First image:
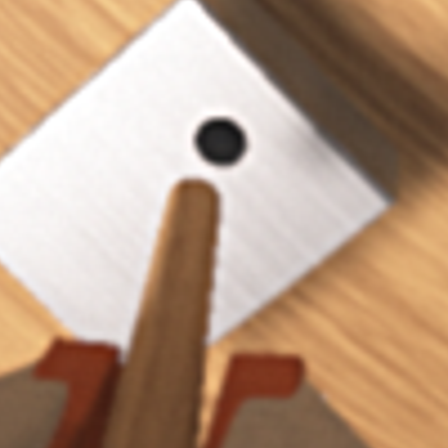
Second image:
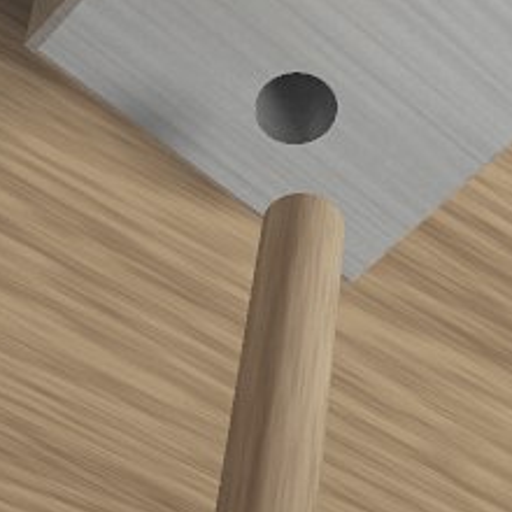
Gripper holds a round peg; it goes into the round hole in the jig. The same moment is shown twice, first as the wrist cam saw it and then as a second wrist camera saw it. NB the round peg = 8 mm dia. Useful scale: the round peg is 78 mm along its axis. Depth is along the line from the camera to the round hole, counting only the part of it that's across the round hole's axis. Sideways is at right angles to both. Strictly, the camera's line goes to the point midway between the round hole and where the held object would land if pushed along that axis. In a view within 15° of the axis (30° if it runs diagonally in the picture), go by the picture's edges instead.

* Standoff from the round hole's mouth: 23 mm
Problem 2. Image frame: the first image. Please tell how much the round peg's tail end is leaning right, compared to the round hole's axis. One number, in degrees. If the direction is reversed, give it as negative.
5
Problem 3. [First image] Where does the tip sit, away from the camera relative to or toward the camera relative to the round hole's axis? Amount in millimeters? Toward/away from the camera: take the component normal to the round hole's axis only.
1 mm away
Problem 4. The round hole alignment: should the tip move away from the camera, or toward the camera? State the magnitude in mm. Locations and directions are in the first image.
1 mm toward
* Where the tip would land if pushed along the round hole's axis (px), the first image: (220, 147)
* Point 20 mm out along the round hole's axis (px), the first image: (198, 186)
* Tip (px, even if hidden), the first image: (194, 200)
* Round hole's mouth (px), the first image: (220, 142)
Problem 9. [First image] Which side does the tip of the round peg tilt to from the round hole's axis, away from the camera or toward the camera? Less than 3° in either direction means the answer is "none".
Away
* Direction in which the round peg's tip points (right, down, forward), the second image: [0.12, -0.62, 0.78]
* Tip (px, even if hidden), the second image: (304, 220)
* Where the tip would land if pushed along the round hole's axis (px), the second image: (295, 101)
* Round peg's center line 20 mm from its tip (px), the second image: (286, 360)
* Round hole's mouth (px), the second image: (295, 109)
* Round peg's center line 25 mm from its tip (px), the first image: (182, 268)
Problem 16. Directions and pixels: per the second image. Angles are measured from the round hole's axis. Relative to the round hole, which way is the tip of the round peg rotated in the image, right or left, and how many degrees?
Right, 7 degrees
